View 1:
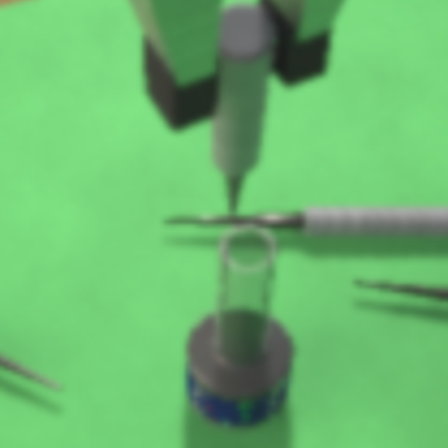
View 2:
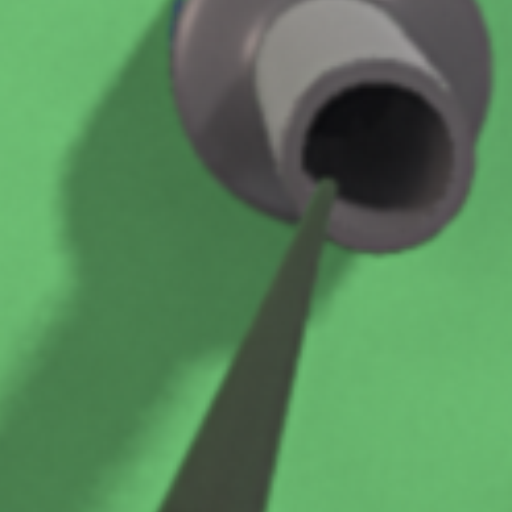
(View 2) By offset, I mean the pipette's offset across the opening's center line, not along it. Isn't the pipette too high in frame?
Yes
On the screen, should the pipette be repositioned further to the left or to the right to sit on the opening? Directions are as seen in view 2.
It should be repositioned further to the right.
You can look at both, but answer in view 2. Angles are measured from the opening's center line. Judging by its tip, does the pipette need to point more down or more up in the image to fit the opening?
down
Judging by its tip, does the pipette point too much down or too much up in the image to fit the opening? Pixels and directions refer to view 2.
up
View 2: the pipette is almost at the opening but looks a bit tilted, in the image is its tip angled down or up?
its tip is angled up.
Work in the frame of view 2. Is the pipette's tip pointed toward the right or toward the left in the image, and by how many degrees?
Toward the right, 13°
